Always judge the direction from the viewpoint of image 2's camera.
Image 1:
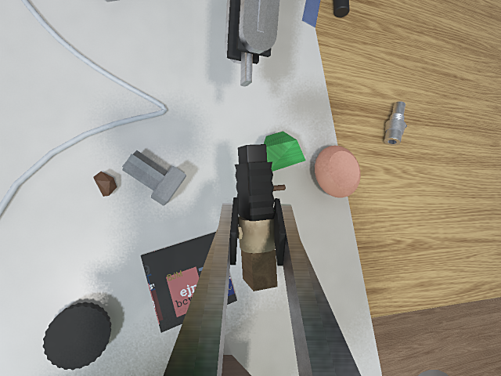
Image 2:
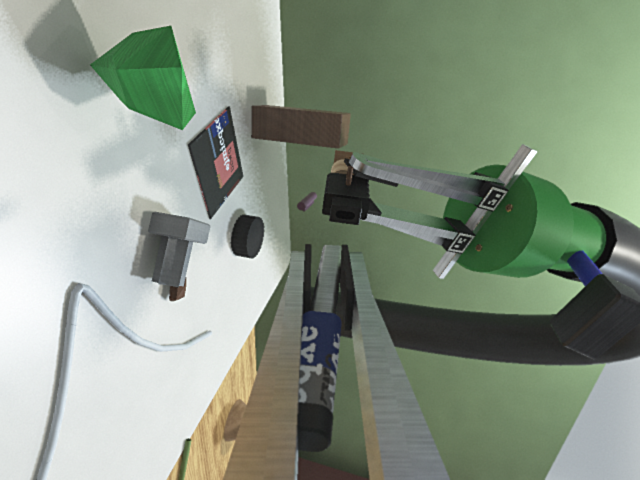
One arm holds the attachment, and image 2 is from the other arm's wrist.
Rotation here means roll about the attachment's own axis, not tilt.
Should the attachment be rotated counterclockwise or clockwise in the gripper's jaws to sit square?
clockwise
